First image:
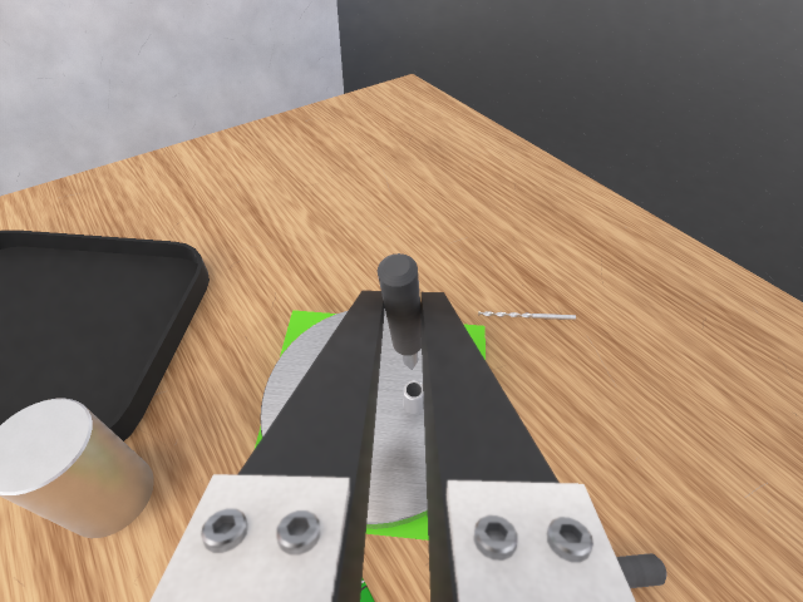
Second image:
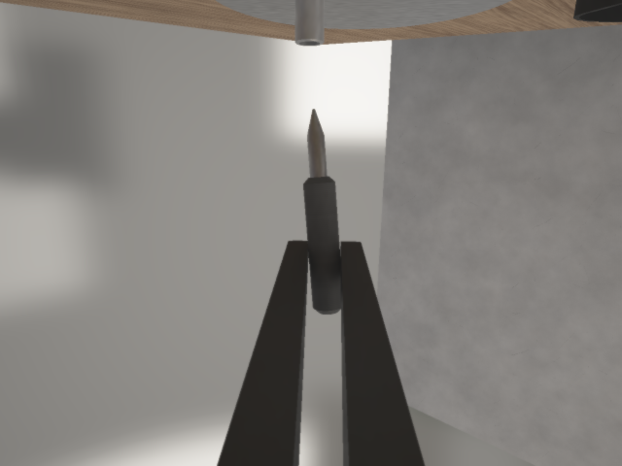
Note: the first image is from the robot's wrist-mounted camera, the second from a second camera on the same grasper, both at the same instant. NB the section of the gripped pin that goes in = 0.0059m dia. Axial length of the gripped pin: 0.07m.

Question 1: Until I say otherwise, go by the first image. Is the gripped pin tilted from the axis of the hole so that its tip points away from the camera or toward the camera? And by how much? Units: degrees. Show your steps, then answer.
Tip at (411, 368)
50 mm back along its center line: (402, 304)
If it were straight, that would be at (416, 297)
The difference has a component of 7.9 px toward the camera
At about 2.67 px/mm, that's 7.9 / 2.67 = 3.0 mm
Its rear end leans asin(3.0 / 50) = 3° that way, so its tip points away from the camera
Answer: away, 3°
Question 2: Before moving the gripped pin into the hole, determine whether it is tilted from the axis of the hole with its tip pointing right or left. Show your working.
Tip at (411, 368)
50 mm back along its center line: (402, 304)
If it were straight, that would be at (416, 297)
The difference has a component of 13.0 px left
At about 3.25 px/mm, that's 13.0 / 3.25 = 4.0 mm
Its rear end leans asin(4.0 / 50) = 5° that way, so its tip points right
Answer: right
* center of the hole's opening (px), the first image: (414, 389)
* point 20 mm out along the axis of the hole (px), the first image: (415, 369)
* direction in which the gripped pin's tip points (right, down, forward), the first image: [0.08, 0.52, 0.85]
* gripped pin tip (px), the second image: (313, 108)
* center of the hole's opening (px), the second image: (309, 43)
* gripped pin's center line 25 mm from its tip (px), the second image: (319, 183)
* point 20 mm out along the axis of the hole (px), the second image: (309, 107)
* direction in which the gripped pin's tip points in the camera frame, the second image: [-0.08, -0.99, -0.14]
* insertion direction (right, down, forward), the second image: [0.00, -0.98, -0.20]
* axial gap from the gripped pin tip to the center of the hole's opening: 20.5 mm
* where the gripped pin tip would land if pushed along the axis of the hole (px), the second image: (314, 43)
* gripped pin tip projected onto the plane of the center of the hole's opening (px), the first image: (410, 389)
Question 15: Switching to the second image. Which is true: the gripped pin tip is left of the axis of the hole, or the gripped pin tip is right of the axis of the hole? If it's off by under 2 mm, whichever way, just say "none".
none
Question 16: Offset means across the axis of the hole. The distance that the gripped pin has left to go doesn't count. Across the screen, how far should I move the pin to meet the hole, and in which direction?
1.5 mm to the left
